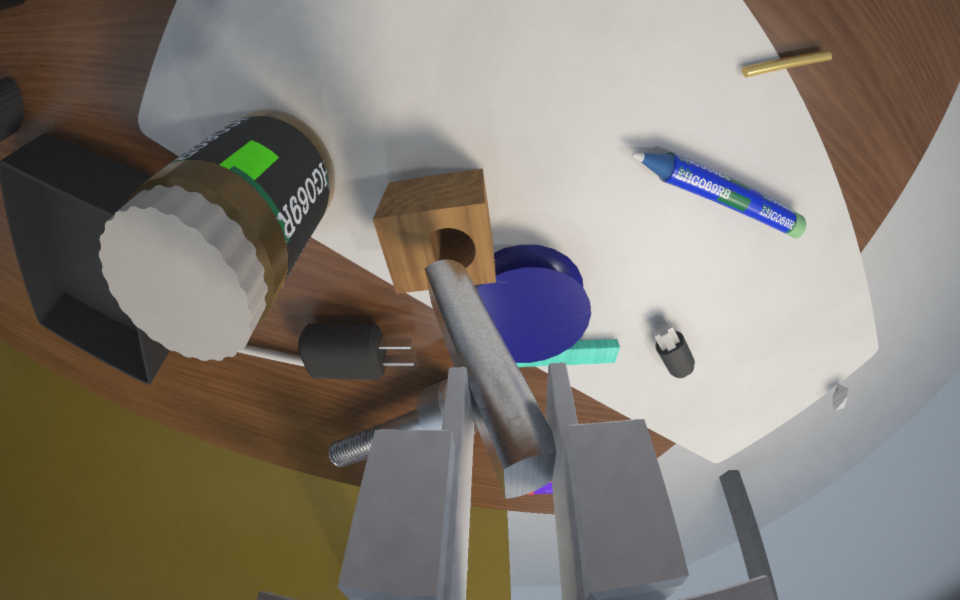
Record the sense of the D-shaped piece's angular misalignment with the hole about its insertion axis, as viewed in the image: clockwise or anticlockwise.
clockwise
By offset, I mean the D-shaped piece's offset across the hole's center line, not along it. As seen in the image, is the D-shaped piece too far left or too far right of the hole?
Too far left
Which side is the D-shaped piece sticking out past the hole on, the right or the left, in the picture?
left
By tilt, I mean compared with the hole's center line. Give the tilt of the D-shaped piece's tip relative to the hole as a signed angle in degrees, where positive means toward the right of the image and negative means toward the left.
-17°
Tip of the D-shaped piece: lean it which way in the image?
Right
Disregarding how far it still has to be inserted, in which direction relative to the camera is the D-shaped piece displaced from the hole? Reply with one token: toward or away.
away
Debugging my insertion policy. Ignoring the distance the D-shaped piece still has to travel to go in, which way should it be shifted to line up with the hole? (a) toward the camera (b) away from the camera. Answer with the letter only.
a
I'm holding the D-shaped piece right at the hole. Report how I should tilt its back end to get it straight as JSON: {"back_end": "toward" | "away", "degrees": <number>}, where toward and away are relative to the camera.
{"back_end": "away", "degrees": 4}
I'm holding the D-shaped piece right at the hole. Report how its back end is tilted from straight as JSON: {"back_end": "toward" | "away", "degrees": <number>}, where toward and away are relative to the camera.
{"back_end": "toward", "degrees": 4}
